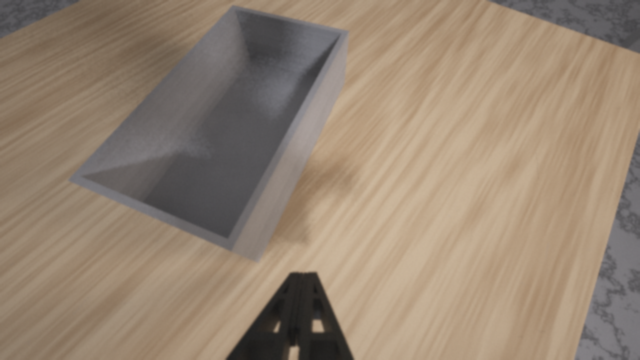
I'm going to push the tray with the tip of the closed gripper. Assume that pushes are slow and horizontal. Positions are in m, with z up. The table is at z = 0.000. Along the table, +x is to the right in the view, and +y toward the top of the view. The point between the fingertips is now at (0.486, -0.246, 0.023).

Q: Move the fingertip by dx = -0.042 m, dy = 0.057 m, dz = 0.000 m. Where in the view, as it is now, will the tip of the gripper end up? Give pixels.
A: (236, 174)

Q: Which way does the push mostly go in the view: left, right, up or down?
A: up

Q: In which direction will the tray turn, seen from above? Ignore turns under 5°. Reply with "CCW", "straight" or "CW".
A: CW

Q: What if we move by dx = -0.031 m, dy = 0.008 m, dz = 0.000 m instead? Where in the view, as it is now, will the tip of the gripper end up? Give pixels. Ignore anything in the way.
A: (242, 261)
